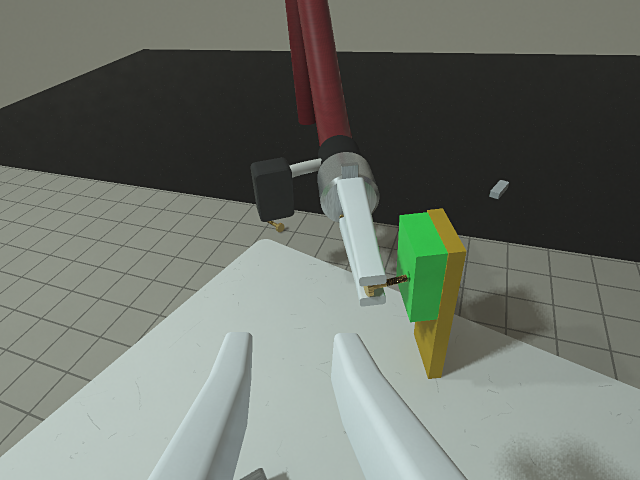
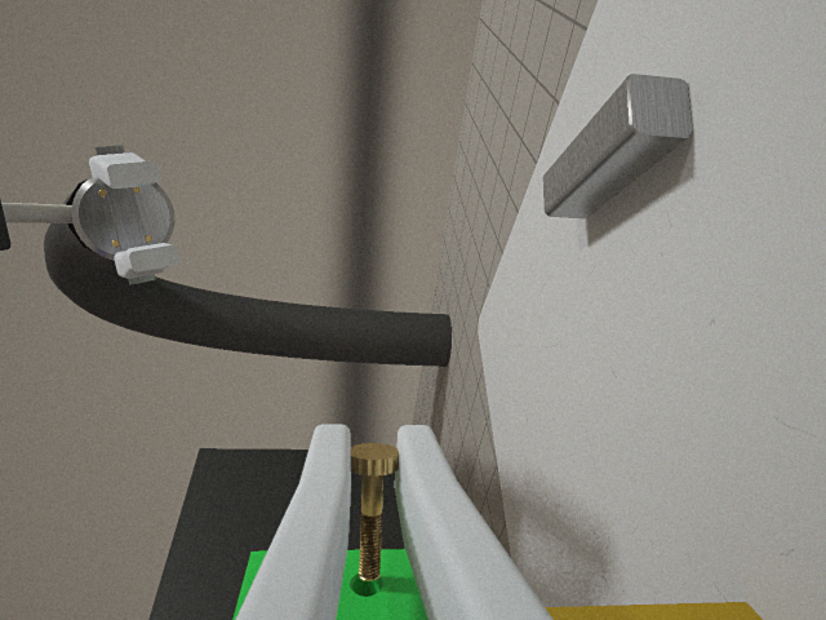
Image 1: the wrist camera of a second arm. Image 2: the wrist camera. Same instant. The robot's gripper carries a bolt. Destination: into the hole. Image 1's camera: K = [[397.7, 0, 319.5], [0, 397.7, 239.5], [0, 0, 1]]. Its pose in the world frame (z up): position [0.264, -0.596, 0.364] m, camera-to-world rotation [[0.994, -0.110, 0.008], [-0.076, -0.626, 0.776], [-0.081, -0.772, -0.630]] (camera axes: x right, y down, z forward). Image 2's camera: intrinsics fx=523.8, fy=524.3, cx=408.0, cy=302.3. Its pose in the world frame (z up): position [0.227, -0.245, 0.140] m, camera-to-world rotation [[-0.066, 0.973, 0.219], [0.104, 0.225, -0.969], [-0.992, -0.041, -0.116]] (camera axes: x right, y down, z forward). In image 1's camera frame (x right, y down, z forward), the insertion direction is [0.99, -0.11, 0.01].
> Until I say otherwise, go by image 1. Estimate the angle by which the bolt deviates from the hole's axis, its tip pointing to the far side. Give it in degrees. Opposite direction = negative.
8
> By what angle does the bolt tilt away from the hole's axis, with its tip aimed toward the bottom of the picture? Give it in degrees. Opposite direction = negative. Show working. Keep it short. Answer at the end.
Tip at (406, 278)
30 mm back along its center line: (371, 286)
If it were straight, that would be at (369, 282)
The difference has a component of 4.5 px toward the bottom of the picture
At about 1.25 px/mm, that's 4.5 / 1.25 = 3.6 mm
Its rear end leans asin(3.6 / 30) = 7° that way, so its tip points toward the top of the picture
So: -7
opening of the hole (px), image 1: (408, 276)
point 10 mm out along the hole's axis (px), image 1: (396, 277)
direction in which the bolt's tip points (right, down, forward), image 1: [0.96, -0.21, 0.15]
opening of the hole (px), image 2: (366, 583)
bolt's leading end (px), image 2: (369, 575)
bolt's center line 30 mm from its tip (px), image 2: (373, 468)
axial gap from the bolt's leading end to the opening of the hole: 2.0 mm
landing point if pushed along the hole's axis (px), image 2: (369, 581)
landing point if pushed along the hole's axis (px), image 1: (409, 277)
